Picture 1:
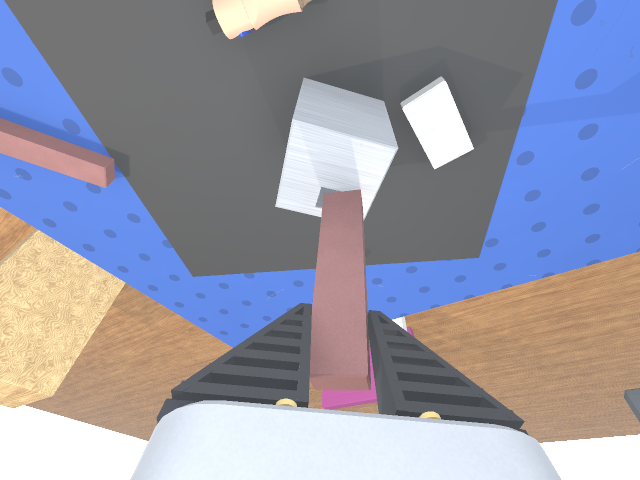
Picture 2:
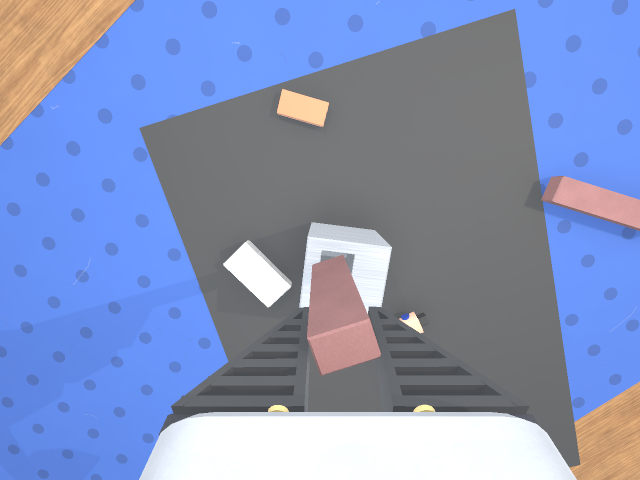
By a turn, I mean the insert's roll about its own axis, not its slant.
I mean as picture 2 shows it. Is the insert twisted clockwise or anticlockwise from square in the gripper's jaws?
anticlockwise

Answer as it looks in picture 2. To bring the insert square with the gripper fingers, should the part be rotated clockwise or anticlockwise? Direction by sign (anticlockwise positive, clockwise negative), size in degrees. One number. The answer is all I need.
-18
